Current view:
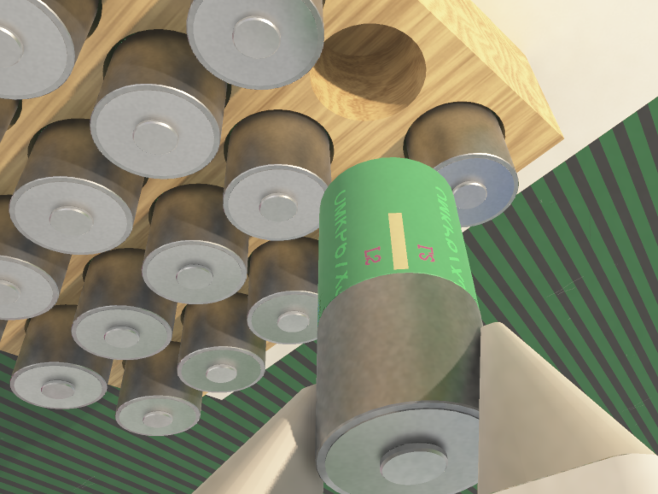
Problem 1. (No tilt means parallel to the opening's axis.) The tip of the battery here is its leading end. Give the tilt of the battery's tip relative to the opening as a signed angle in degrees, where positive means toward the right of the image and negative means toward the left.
+2°

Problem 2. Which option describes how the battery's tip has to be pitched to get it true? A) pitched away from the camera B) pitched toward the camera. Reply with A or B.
B

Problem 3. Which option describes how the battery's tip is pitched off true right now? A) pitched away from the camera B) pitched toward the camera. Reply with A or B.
A
